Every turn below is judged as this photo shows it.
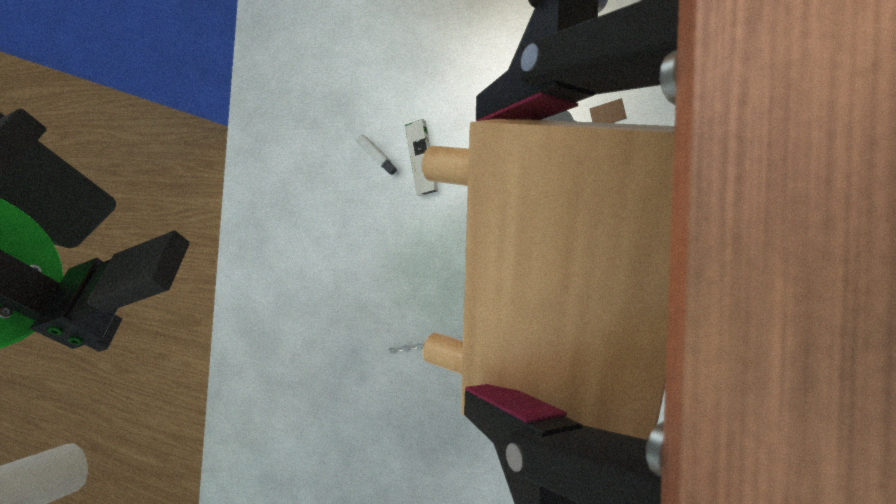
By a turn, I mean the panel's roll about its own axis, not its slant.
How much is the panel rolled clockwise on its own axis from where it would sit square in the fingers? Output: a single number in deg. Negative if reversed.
-18
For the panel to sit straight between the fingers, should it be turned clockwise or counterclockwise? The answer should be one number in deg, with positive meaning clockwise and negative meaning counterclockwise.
+18
